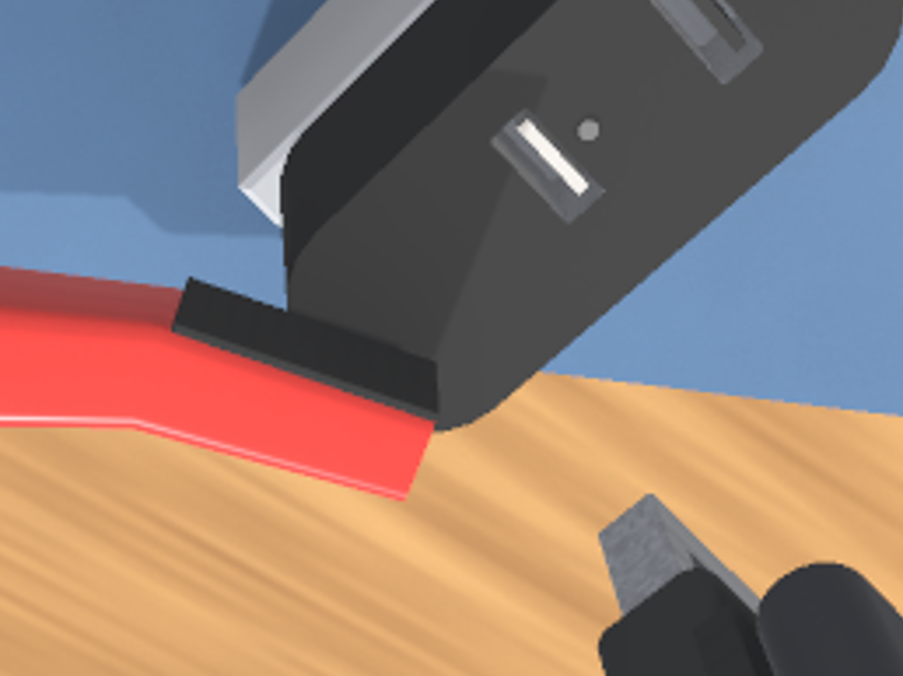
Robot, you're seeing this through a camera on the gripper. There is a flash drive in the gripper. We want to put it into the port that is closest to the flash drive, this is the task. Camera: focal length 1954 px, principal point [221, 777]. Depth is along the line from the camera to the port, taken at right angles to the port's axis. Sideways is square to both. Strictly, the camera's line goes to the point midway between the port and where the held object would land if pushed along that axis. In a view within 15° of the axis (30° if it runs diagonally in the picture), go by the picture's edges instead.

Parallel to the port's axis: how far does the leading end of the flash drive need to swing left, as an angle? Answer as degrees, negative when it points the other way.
0.0

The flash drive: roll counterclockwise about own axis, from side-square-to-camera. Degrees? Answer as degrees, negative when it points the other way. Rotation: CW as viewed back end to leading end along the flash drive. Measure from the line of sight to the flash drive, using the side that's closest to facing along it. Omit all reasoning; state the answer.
21.4

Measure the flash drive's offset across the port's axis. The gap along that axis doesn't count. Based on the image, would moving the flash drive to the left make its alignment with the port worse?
Yes

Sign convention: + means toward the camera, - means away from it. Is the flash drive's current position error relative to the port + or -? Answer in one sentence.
The error is +.

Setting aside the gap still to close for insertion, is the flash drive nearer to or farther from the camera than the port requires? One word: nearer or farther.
nearer

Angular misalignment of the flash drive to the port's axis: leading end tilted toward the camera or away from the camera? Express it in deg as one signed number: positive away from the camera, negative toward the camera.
0.0

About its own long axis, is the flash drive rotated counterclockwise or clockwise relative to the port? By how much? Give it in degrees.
0.0°

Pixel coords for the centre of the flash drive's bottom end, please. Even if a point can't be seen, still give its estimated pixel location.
[680, 567]

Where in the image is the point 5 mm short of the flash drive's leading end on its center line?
[694, 608]

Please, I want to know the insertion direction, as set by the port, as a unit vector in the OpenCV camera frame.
[0.00, -0.60, 0.80]

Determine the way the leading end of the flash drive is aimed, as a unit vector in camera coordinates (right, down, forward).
[0.00, -0.60, 0.80]

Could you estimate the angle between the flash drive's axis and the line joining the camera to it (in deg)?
33.4°

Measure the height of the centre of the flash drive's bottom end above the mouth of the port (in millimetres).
81.5 mm

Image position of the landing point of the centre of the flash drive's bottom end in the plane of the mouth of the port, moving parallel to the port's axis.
[525, 139]
